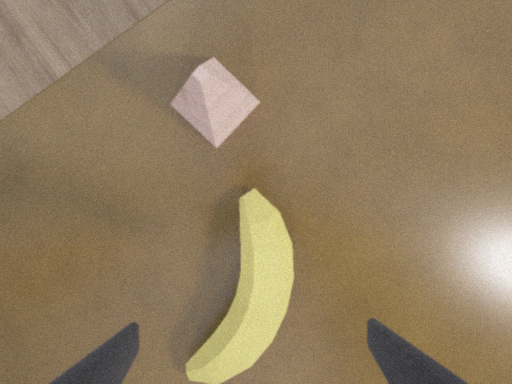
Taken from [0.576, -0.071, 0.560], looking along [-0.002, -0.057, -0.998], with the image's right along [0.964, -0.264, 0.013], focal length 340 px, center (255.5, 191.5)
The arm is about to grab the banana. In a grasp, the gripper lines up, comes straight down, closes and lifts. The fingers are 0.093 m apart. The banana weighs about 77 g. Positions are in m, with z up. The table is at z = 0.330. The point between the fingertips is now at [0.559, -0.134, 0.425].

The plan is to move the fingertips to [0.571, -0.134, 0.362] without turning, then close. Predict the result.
The fingers miss it, and close on air.

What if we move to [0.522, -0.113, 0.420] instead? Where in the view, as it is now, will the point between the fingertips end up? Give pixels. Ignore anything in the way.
[155, 302]

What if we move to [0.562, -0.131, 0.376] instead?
[256, 284]

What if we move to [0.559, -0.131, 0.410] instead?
[251, 311]

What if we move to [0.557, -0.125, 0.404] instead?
[244, 296]

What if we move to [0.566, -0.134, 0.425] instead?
[269, 330]

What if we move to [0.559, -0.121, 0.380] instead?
[246, 270]
